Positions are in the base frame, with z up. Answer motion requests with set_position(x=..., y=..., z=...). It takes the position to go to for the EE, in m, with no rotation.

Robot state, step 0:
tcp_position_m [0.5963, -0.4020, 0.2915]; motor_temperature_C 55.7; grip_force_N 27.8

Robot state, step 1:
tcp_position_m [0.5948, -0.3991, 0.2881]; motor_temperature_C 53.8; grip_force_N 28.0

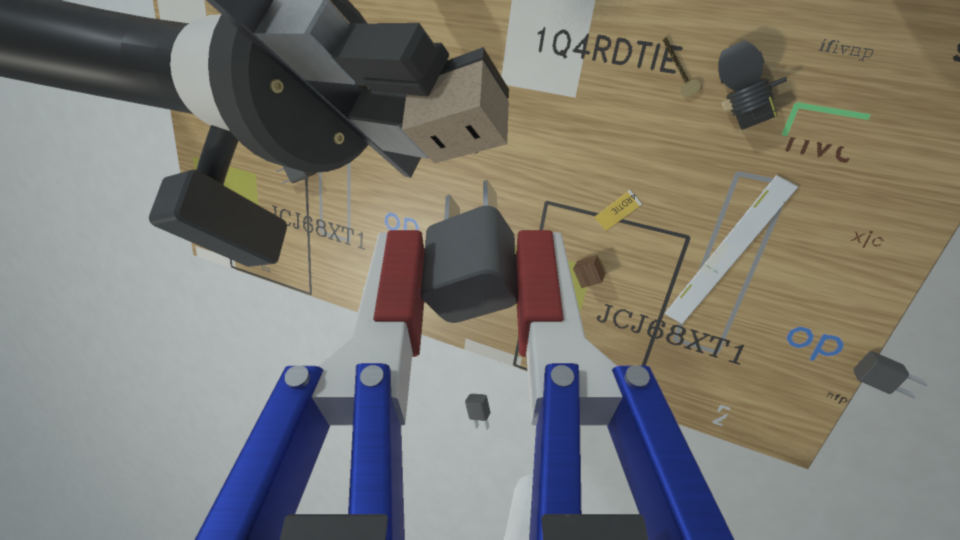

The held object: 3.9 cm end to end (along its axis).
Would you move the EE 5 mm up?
set_position(x=0.5948, y=-0.3991, z=0.2931)
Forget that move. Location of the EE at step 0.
[0.5963, -0.4020, 0.2915]
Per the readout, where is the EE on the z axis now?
0.2881 m
